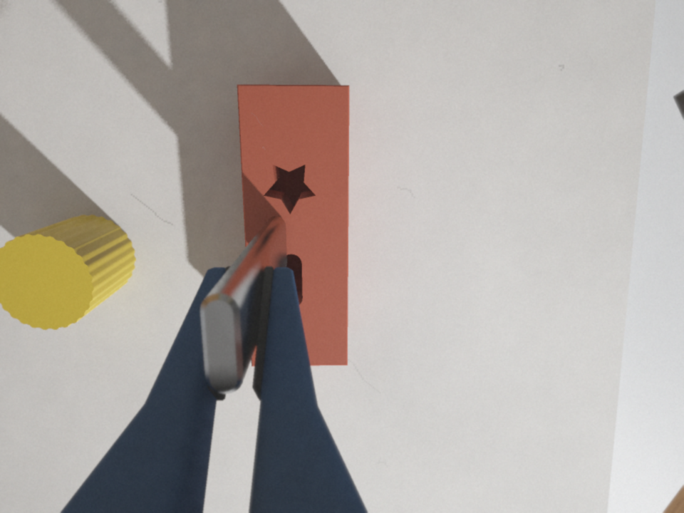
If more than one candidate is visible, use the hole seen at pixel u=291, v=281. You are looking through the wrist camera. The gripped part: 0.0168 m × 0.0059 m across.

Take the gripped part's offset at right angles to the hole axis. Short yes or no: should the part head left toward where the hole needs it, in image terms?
No
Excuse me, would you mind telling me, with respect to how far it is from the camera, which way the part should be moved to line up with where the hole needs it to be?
Farther from the camera
